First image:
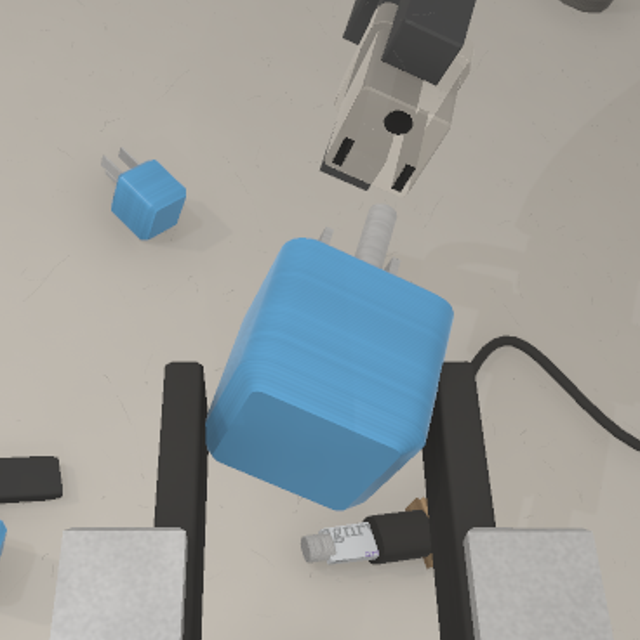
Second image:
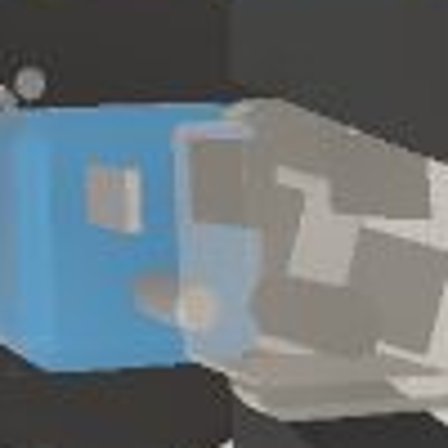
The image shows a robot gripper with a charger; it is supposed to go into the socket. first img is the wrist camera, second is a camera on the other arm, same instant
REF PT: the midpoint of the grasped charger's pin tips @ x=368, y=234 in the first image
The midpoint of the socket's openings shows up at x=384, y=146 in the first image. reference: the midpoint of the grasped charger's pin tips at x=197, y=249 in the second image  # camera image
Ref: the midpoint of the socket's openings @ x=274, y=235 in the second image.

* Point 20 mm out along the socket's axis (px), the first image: x=365, y=220
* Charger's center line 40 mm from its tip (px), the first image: x=310, y=424
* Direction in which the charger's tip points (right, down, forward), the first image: [0.28, -0.81, 0.51]
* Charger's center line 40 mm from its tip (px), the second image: x=94, y=223
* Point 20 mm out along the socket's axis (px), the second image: x=207, y=225
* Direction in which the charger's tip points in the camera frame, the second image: [0.25, -0.13, -0.96]
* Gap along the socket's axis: 25.7 mm
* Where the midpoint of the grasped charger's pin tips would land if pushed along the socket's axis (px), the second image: x=282, y=265
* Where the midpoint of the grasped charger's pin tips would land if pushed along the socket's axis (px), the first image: x=393, y=137

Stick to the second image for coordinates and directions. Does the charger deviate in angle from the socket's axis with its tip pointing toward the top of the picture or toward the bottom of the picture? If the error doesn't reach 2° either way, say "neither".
neither

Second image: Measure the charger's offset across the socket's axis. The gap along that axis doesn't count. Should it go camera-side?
Yes.

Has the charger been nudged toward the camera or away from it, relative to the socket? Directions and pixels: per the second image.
Away from it

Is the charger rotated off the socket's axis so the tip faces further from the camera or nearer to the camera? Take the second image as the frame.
Further

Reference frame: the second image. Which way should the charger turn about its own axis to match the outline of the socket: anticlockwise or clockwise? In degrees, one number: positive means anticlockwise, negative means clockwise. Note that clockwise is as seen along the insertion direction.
+0.2

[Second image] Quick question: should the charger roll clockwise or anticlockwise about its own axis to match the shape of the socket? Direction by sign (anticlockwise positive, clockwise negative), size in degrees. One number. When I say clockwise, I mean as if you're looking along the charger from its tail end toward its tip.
+0.2

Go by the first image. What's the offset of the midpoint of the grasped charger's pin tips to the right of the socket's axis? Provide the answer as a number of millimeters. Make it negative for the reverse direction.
+1.2
